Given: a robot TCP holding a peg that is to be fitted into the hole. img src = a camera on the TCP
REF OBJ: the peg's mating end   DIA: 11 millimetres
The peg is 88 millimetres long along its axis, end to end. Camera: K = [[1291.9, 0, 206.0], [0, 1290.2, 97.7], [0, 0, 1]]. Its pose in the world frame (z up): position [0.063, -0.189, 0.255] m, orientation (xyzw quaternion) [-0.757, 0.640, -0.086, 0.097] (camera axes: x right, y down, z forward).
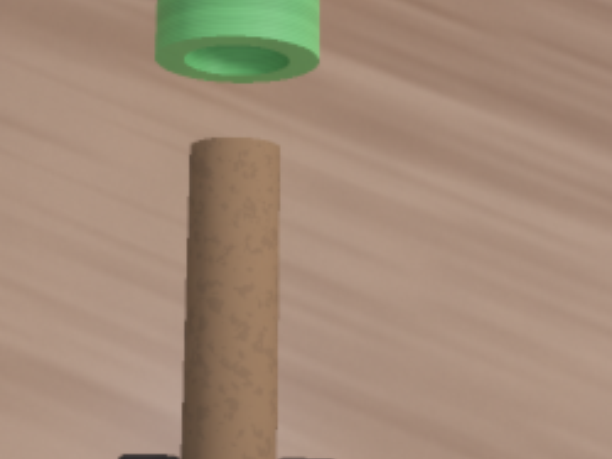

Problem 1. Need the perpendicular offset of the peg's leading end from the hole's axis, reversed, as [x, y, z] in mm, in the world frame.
[0.0, 0.1, 0.9]
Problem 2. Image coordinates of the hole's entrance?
(236, 60)
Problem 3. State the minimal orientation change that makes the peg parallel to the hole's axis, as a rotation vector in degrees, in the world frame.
[0, 0, 0]
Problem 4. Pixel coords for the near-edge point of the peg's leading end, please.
(235, 137)
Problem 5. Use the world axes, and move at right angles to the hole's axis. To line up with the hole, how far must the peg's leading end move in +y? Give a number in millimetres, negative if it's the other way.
0.1
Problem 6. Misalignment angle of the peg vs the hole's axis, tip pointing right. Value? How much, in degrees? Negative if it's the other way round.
0
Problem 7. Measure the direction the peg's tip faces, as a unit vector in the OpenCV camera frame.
[0.03, -0.97, 0.26]
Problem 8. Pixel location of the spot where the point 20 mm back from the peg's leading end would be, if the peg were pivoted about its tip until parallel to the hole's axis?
(231, 312)
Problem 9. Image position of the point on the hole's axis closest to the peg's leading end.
(234, 145)
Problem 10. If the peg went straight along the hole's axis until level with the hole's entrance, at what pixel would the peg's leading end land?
(237, 62)
